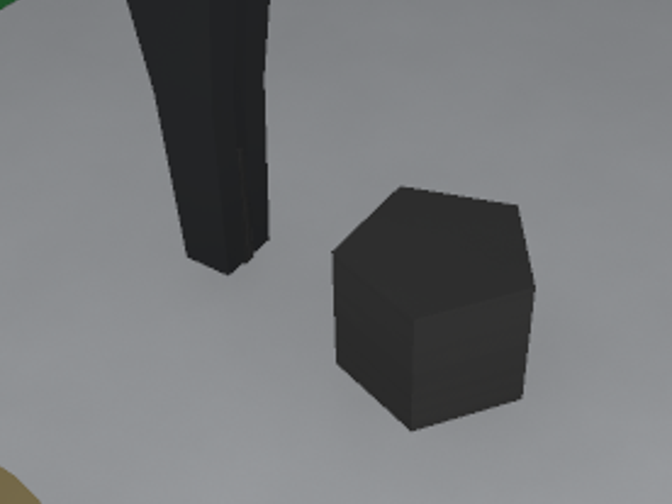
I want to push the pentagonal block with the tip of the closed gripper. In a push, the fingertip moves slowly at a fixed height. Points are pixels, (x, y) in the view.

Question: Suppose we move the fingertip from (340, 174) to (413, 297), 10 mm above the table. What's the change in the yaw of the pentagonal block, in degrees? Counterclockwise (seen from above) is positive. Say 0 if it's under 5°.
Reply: 0

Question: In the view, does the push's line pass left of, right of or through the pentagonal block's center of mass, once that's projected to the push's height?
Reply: Through it

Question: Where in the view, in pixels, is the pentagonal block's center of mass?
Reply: (437, 306)

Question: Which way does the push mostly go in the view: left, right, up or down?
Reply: down
